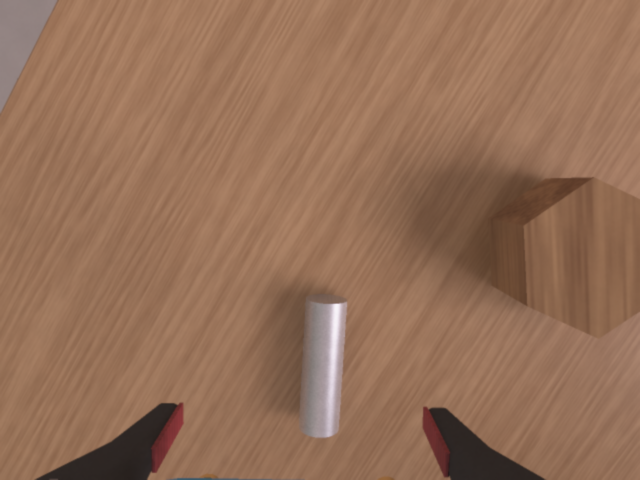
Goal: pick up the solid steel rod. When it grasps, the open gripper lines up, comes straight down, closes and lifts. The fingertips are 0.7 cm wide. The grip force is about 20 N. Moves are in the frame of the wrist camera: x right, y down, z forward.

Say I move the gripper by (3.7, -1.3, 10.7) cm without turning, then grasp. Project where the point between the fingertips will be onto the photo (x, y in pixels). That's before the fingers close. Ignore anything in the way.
(380, 317)

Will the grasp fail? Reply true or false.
true

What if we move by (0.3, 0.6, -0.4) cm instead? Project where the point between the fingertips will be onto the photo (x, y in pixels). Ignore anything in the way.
(312, 438)
